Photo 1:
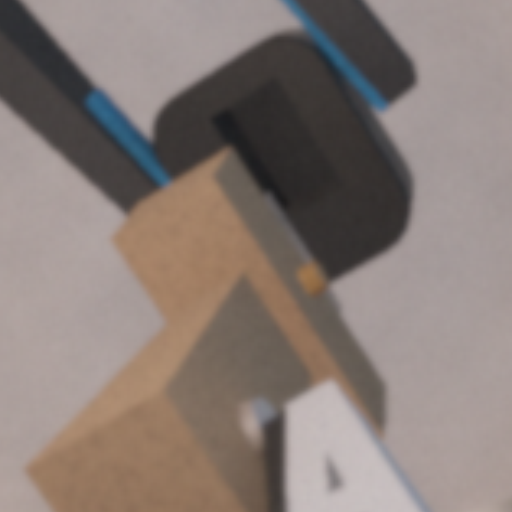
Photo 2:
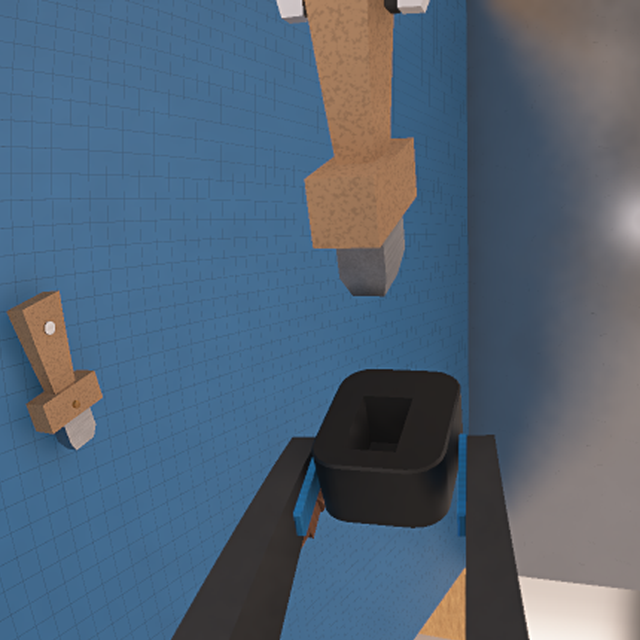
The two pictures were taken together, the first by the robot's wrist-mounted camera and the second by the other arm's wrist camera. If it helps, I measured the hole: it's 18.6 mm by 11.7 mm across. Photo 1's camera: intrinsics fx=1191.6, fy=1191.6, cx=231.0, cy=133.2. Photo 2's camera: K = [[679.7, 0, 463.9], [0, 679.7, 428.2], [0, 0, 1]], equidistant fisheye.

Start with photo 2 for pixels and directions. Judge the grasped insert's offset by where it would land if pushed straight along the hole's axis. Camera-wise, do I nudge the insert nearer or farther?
nearer
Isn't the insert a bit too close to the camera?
No
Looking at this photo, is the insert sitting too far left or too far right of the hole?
It's sitting too far right.
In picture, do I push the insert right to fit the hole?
No
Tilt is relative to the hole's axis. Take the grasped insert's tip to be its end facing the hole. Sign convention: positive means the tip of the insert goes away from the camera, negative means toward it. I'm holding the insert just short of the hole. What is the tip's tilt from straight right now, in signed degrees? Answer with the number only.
-3
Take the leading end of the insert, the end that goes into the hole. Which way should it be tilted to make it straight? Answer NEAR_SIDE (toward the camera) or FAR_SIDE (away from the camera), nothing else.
FAR_SIDE
